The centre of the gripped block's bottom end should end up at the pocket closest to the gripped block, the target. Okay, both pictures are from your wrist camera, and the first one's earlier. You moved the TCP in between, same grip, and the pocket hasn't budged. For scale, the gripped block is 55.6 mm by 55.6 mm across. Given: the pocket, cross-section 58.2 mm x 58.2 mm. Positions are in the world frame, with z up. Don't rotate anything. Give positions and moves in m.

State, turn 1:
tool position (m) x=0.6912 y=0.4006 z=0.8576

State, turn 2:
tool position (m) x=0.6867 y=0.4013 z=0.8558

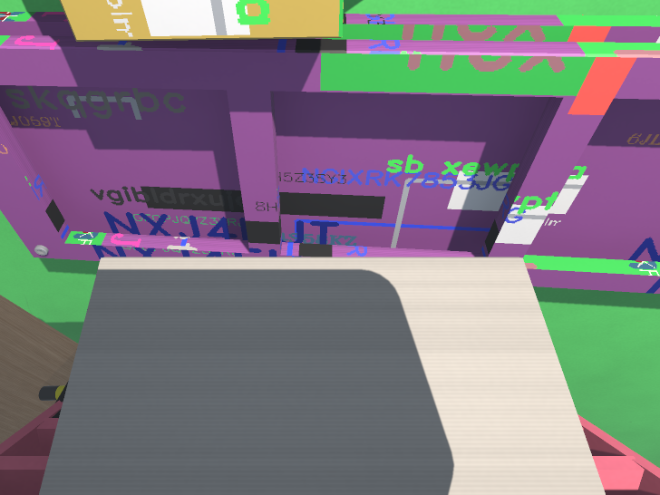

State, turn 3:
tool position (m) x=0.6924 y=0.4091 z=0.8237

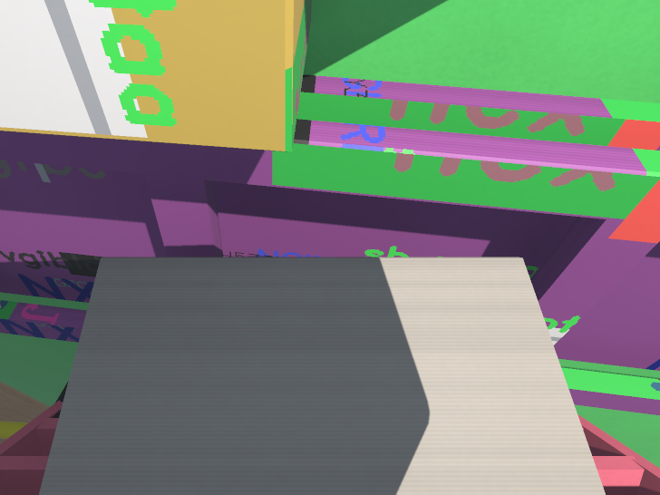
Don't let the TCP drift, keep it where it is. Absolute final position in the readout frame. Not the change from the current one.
x=0.6924 y=0.4091 z=0.8237
